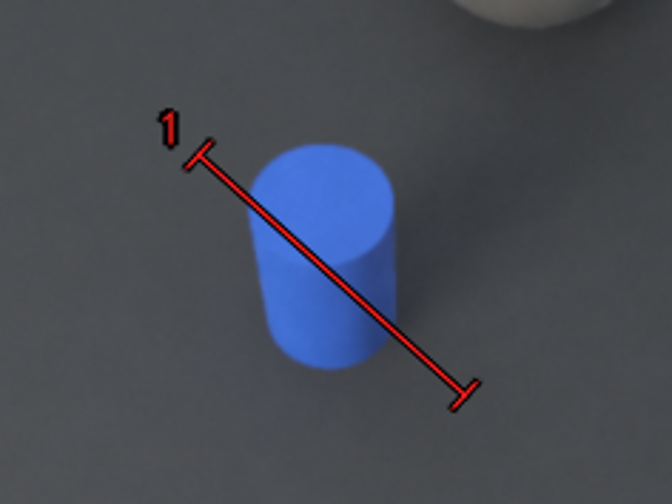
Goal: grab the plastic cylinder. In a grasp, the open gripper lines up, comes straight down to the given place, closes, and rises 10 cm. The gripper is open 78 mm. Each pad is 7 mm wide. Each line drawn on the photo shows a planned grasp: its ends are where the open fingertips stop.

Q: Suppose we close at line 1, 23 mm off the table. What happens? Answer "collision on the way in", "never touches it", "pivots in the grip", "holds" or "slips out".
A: holds
